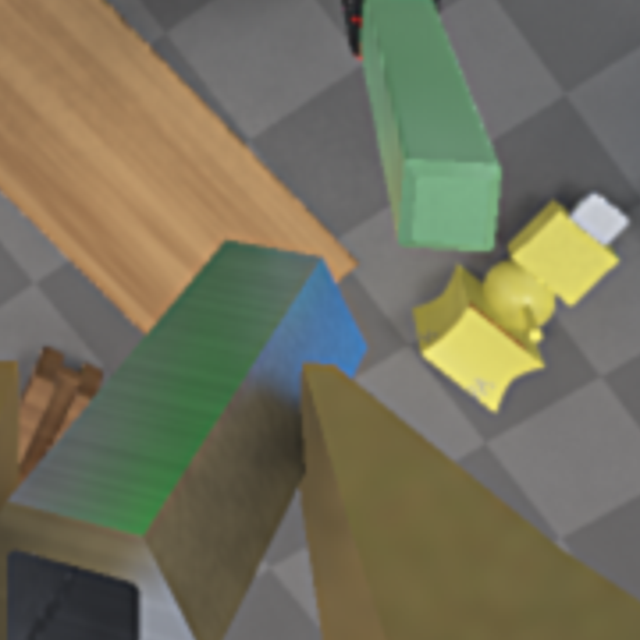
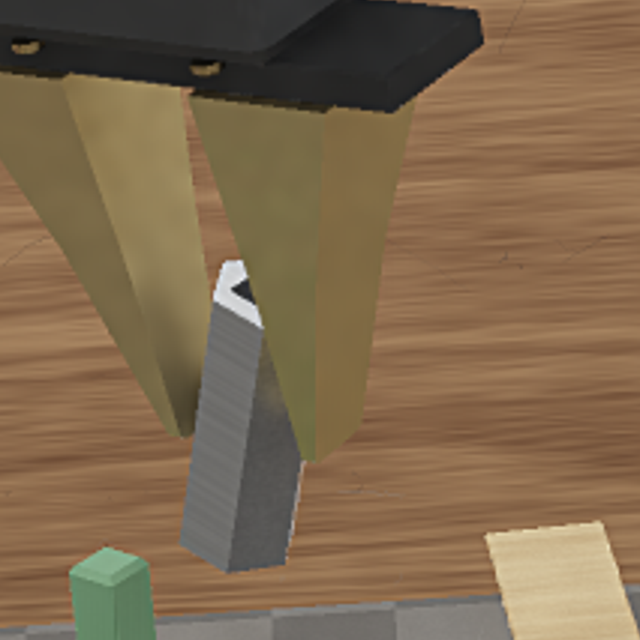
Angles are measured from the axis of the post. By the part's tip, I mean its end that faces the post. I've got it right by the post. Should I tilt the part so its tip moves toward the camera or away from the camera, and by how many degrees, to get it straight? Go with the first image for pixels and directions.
Tip toward the camera, 5°
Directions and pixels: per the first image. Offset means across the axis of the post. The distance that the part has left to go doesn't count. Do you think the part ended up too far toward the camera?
No
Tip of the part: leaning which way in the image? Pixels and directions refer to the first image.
Right
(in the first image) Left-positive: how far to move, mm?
-19.1 mm
